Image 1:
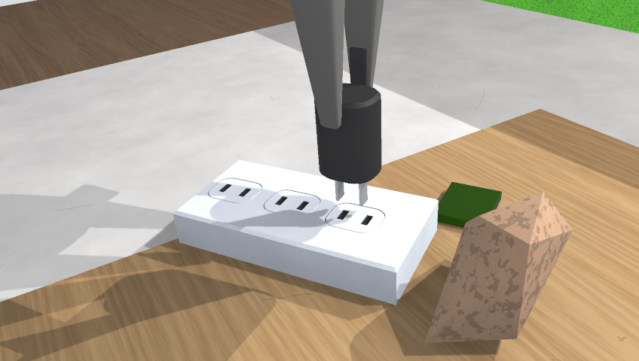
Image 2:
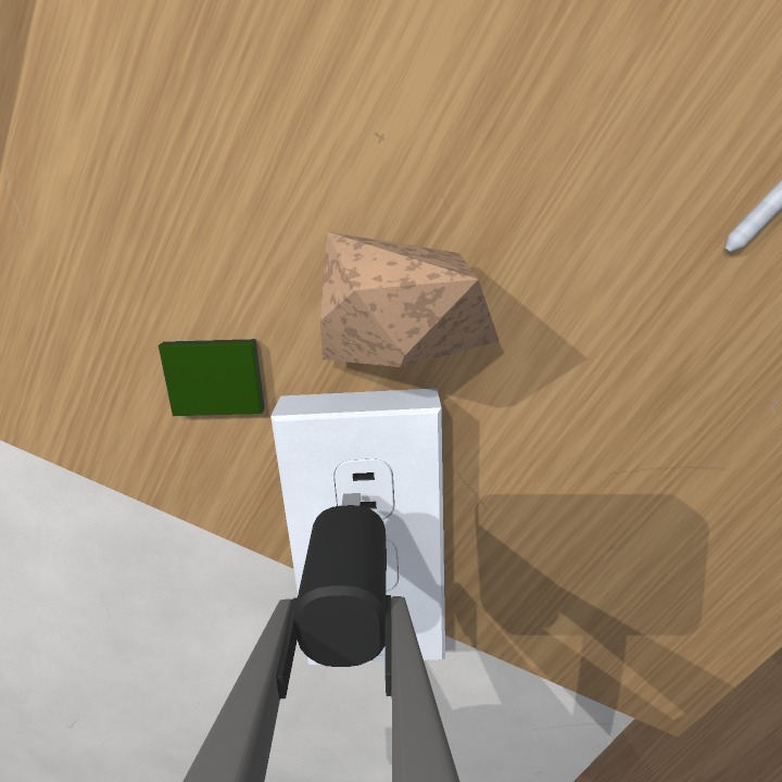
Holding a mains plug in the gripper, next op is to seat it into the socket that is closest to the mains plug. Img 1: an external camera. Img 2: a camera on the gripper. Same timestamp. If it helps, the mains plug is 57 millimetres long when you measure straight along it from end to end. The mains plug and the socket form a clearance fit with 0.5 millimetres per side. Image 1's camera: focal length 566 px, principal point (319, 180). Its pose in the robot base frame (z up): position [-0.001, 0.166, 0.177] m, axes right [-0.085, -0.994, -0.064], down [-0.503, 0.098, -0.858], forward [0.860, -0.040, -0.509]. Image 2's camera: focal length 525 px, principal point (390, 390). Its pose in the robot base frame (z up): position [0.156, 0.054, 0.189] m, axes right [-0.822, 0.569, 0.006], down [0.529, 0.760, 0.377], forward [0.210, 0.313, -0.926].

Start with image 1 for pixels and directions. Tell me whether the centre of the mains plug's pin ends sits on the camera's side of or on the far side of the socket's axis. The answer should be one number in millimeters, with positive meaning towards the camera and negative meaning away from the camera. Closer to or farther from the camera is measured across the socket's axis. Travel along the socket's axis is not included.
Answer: -5
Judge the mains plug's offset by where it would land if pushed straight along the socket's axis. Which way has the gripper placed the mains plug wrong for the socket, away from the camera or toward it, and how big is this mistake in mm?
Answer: Away from the camera, 5 mm.
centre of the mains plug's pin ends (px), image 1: (351, 200)
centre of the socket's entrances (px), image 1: (355, 217)
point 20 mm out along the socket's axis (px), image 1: (353, 182)
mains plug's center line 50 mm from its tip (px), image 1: (347, 106)
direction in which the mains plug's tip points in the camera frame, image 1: [0.06, 0.86, 0.51]
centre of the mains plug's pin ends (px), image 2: (353, 509)
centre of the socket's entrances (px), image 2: (364, 491)
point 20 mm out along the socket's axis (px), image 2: (362, 523)
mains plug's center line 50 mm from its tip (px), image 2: (342, 613)
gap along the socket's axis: 6 mm
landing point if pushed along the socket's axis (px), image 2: (354, 499)
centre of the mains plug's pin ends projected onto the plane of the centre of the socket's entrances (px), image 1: (352, 211)
